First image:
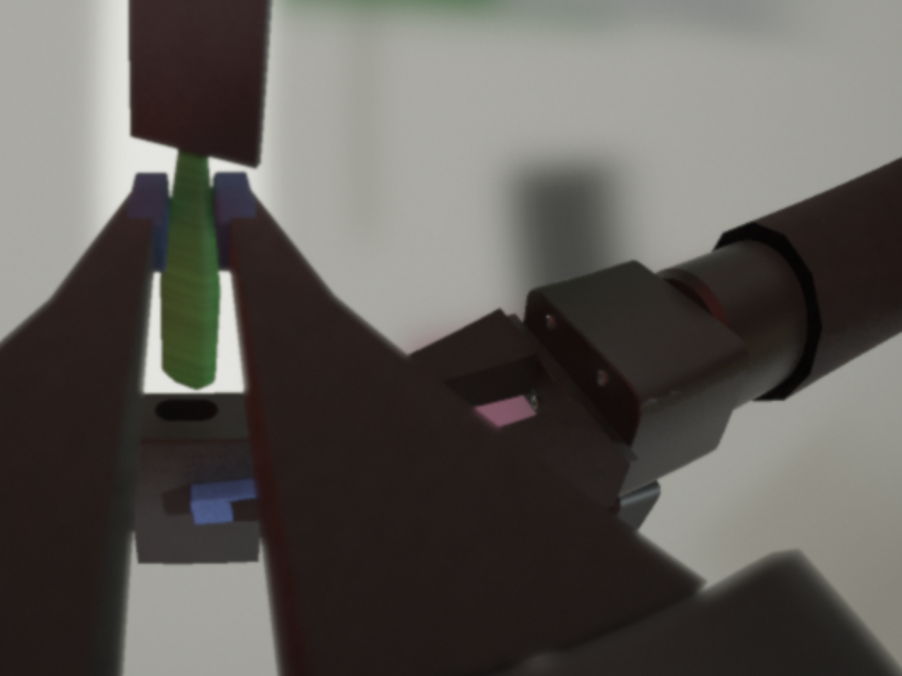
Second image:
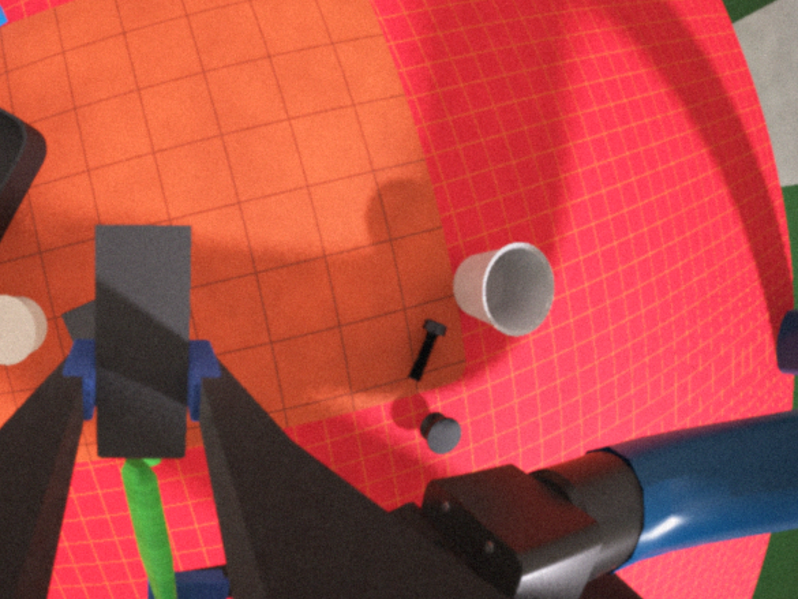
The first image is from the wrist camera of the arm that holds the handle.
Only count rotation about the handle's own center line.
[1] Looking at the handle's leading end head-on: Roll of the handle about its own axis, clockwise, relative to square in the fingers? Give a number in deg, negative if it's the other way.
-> -27

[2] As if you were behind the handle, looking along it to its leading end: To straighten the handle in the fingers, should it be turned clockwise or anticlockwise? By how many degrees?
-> anticlockwise, 27°
